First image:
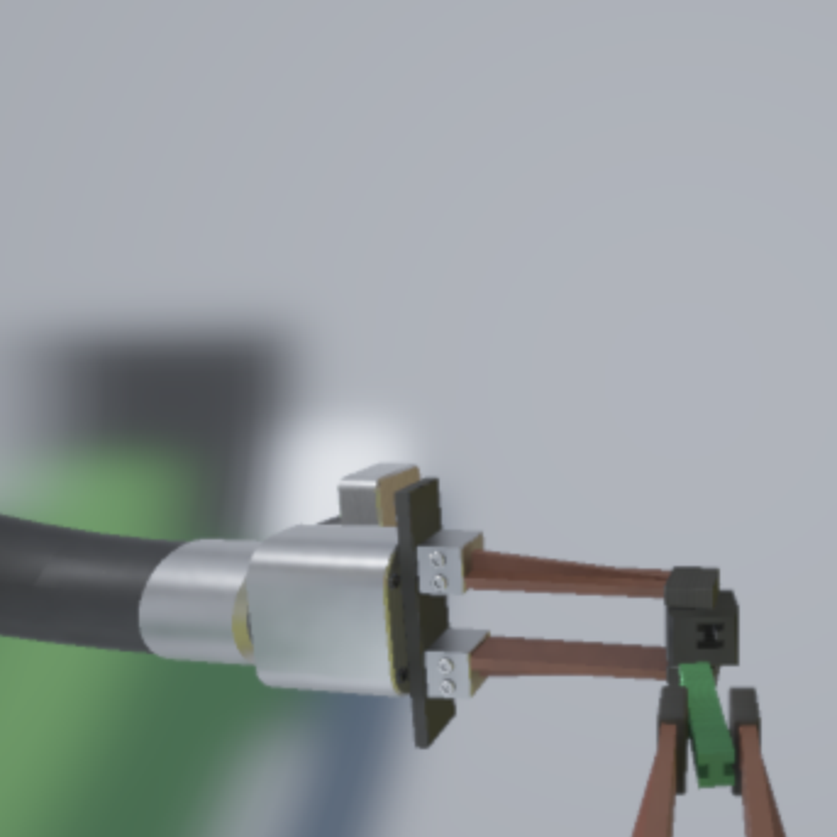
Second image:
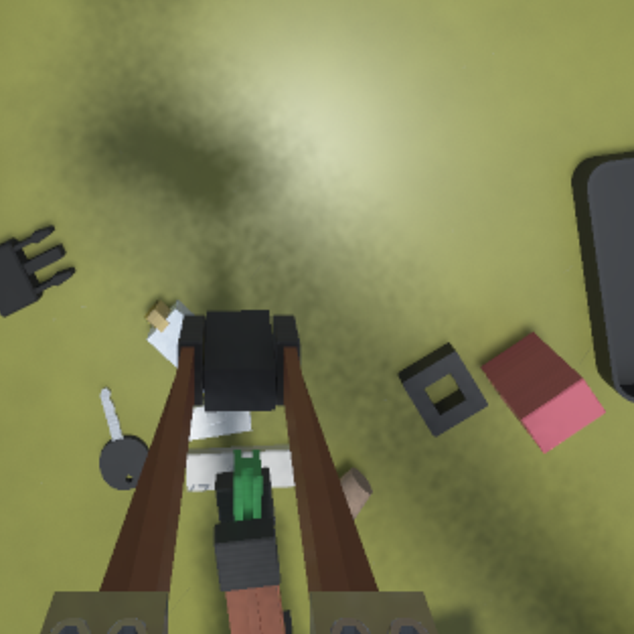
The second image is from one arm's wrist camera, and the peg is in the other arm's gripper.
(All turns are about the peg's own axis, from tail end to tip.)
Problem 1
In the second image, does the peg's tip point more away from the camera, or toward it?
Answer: toward

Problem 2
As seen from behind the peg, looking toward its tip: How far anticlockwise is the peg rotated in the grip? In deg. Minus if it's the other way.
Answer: -0.3
